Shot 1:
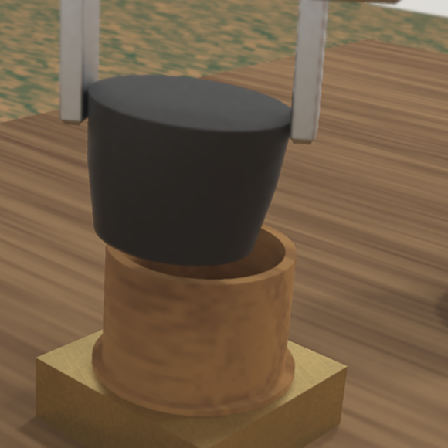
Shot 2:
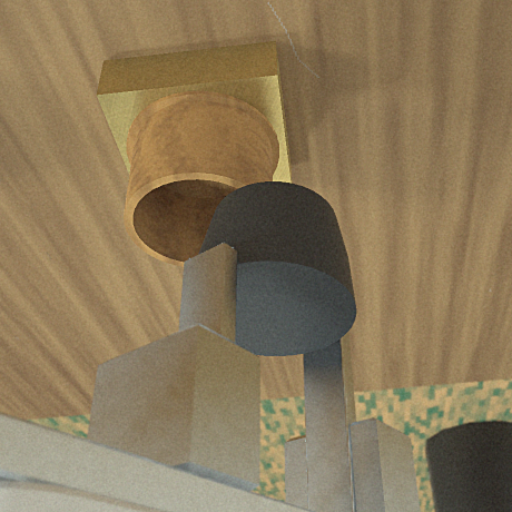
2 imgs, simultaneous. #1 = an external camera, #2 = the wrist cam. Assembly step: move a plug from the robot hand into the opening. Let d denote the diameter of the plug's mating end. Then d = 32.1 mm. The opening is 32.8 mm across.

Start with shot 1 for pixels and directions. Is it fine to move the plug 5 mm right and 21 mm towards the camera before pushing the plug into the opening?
No. That move goes the wrong way. Swing the plug's back end 3.9 degrees left, pivoting on its leading end. Shift the plug 5 mm right and 21 mm away from the camera. Then push it straight in.
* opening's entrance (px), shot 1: (201, 244)
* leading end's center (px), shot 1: (174, 233)
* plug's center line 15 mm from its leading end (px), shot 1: (185, 150)
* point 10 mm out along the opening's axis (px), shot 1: (204, 196)
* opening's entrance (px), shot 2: (199, 225)
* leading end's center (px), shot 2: (274, 225)
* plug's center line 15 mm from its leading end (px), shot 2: (272, 279)
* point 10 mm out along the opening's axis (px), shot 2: (197, 257)
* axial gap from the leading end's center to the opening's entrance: 10 mm
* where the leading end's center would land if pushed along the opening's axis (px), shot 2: (273, 190)
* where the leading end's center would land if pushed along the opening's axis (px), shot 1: (170, 288)
